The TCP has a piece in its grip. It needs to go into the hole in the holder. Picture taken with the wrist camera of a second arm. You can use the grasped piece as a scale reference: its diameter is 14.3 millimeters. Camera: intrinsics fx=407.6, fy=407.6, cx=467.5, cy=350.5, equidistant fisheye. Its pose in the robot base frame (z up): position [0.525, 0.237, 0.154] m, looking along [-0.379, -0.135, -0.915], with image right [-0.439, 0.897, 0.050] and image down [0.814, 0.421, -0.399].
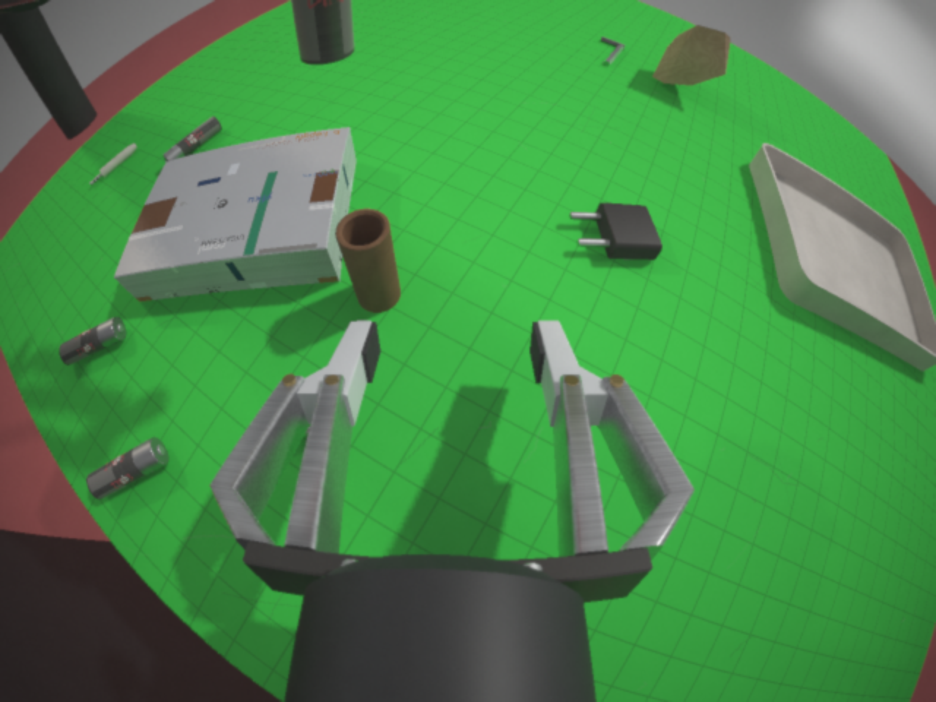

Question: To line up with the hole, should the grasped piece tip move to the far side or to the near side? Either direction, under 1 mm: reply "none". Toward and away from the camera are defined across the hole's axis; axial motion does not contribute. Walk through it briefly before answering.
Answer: Bottom at (327,54), hole at (362,228)
Gap along the axis ≈ 72.6 mm
Pushed straight in, it lands at (364,228)
Its miss has a component of 0.7 px to the near side
Scale that way ≈ 1.9 px/mm
Offset = 0.7 / 1.9 = 0.4 mm
Answer: none

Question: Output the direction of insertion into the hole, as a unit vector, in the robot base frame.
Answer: [0.00, 0.00, -1.00]

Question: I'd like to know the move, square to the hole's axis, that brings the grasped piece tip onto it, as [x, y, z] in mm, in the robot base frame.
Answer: [0.3, -0.8, 0.0]

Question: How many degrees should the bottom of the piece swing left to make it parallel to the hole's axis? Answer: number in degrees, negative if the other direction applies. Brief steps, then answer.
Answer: Bottom at (327,54)
10 mm back along its center line: (323,21)
If it were straight, that would be at (321,21)
The difference has a component of 1.9 px right
At about 4.1 px/mm, that's 1.9 / 4.1 = 0.5 mm
Its rear end leans asin(0.5 / 10) = 3° that way, so its bottom points left
Answer: -3
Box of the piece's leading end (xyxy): [300, 44, 354, 66]
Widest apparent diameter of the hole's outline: 42 px
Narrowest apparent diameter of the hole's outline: 30 px
